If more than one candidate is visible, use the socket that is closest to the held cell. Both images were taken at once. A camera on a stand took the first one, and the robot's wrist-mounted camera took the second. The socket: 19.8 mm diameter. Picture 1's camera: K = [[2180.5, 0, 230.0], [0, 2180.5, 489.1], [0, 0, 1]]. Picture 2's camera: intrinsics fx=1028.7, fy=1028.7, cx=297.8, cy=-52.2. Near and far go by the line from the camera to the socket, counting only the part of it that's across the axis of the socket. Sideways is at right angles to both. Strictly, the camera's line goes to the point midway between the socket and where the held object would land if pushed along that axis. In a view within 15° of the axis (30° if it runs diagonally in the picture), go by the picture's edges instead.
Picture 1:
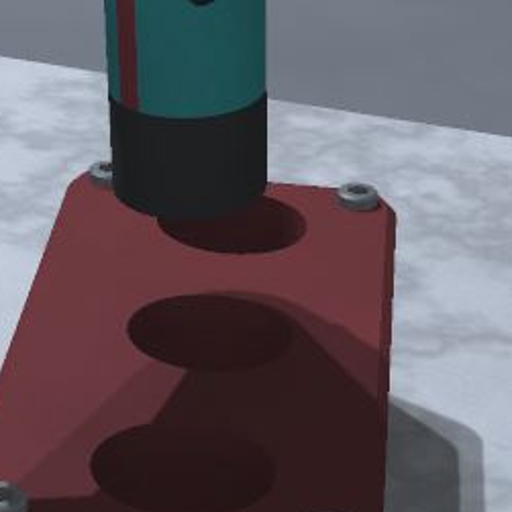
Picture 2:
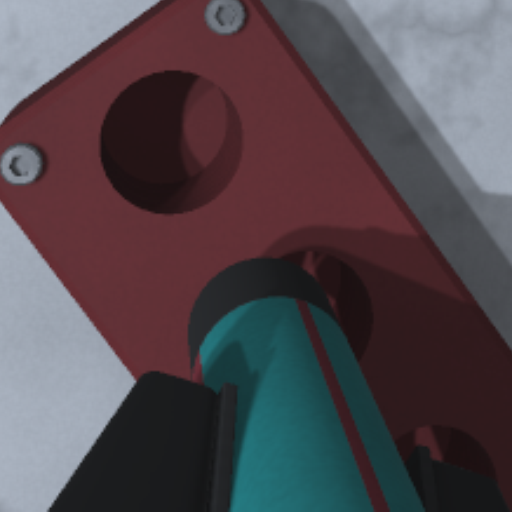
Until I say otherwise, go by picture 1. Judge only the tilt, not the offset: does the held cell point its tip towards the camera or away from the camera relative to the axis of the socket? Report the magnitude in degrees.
3 degrees away
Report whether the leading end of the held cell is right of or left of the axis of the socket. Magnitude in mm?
3.4 mm left
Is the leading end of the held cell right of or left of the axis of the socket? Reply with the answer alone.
left
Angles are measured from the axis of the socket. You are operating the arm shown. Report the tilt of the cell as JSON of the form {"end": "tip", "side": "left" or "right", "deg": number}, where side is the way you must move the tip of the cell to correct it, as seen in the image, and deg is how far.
{"end": "tip", "side": "left", "deg": 4}
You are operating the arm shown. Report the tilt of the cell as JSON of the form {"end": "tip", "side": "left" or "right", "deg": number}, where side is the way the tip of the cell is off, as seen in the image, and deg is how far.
{"end": "tip", "side": "right", "deg": 4}
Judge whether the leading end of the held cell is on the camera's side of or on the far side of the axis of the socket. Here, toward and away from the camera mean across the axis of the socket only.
far side
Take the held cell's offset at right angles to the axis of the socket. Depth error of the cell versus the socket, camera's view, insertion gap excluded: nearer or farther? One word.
farther
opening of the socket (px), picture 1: (210, 331)
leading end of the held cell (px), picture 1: (189, 187)
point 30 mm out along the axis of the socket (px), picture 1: (225, 92)
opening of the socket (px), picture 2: (304, 322)
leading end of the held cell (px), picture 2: (260, 327)
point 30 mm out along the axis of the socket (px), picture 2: (353, 411)
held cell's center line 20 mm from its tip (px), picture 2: (282, 406)
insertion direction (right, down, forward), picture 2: [-0.18, 0.03, 0.98]
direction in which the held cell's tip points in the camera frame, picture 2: [-0.15, -0.06, 0.99]
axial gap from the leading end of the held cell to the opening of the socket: 14.5 mm
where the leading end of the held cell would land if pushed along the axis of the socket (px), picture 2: (246, 292)
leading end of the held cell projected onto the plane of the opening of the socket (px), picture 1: (183, 296)
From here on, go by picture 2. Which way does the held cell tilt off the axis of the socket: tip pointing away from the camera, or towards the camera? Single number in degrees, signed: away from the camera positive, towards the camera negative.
-4
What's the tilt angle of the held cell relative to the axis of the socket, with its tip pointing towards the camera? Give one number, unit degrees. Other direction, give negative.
4
